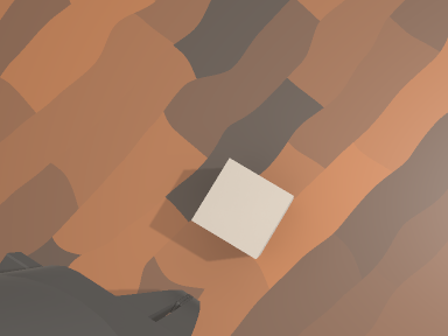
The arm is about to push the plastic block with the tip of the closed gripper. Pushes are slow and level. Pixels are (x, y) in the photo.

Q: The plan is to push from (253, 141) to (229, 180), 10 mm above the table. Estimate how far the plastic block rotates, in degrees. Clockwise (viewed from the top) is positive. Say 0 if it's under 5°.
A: -13
